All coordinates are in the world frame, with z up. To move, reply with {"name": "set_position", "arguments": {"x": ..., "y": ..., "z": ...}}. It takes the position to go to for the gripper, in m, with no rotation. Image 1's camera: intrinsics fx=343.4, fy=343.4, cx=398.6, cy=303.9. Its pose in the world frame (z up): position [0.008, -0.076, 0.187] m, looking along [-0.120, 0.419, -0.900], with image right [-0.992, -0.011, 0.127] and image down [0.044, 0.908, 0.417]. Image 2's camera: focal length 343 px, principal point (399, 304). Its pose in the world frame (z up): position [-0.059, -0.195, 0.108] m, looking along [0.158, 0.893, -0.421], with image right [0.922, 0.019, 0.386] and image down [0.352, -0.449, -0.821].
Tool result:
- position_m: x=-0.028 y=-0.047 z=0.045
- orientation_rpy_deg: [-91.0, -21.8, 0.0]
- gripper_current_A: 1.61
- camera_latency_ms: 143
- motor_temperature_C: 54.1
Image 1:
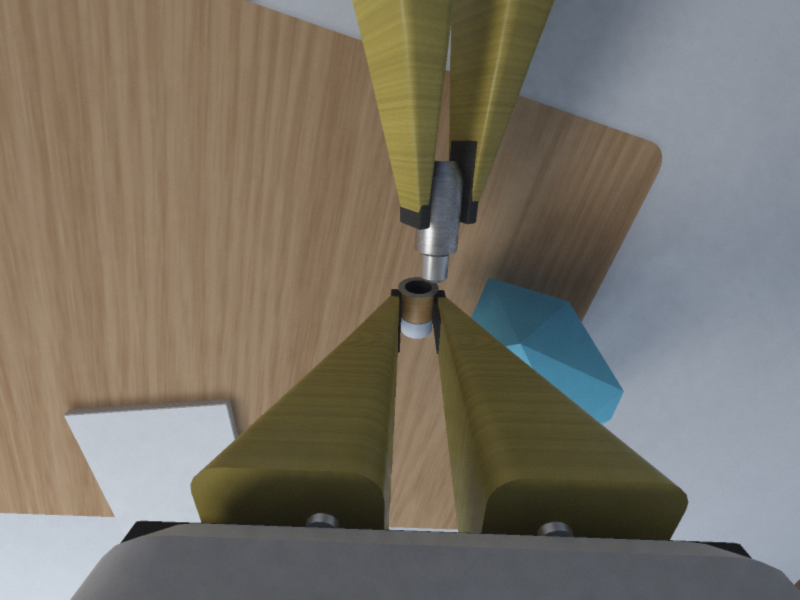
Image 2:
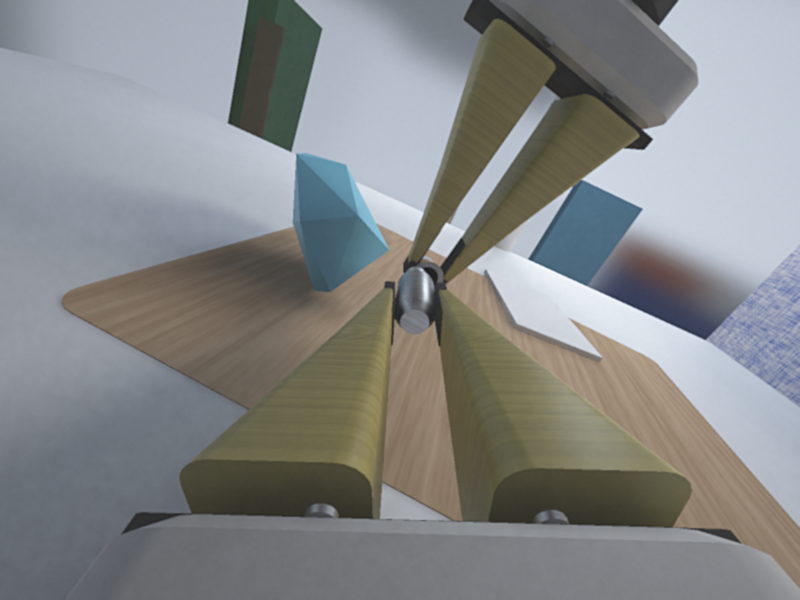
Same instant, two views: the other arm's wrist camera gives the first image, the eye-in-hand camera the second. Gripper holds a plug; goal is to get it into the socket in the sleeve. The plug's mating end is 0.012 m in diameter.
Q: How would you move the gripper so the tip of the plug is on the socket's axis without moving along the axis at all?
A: {"name": "set_position", "arguments": {"x": -0.021, "y": -0.047, "z": 0.046}}

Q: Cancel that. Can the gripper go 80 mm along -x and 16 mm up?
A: {"name": "set_position", "arguments": {"x": -0.108, "y": -0.047, "z": 0.061}}
